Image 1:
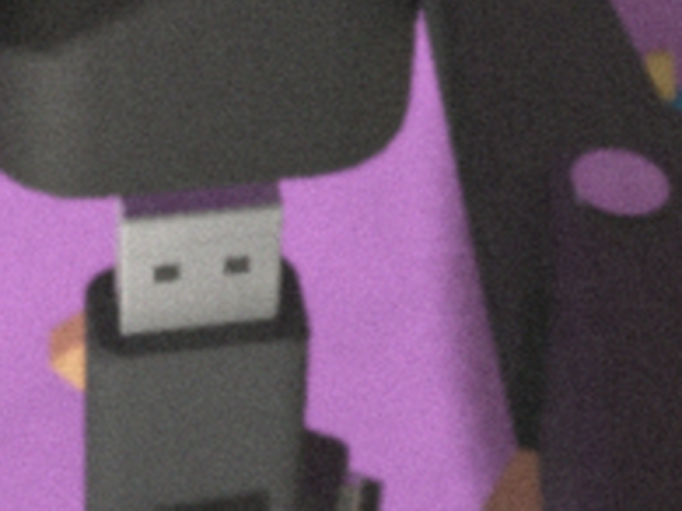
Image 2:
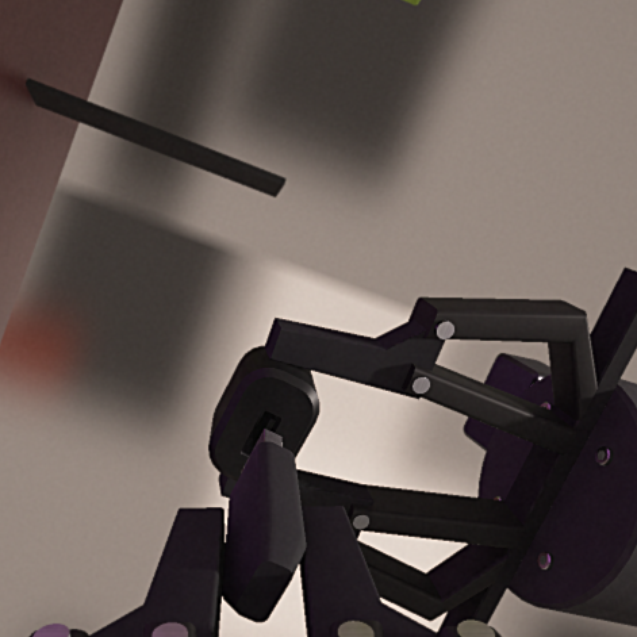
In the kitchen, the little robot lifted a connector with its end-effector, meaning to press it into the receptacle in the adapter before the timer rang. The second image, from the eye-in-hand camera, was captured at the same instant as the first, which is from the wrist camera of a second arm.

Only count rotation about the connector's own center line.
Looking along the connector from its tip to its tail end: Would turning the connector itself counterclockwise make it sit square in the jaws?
no

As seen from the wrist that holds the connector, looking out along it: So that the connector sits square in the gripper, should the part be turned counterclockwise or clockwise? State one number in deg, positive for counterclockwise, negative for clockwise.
27.4
